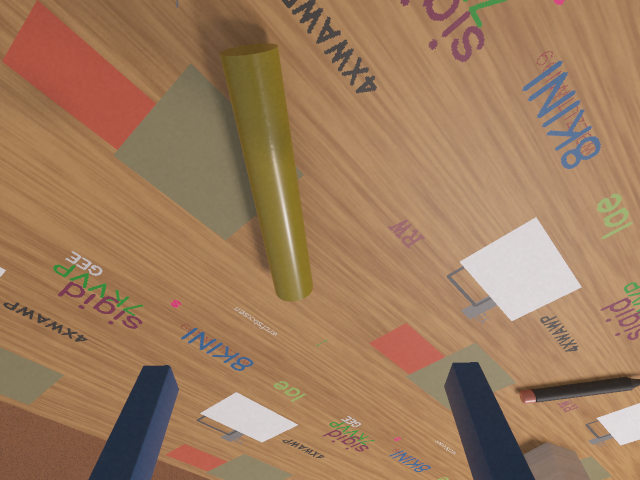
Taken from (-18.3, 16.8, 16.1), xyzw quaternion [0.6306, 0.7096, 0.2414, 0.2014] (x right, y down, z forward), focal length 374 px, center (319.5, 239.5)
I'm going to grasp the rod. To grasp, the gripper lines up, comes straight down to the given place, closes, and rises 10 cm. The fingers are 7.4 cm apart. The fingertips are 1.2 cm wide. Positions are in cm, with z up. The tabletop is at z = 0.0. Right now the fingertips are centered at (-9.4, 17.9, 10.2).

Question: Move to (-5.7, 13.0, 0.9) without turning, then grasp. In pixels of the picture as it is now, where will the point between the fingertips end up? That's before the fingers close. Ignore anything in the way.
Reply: (211, 252)

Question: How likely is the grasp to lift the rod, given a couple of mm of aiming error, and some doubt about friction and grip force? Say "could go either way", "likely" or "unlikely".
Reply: unlikely
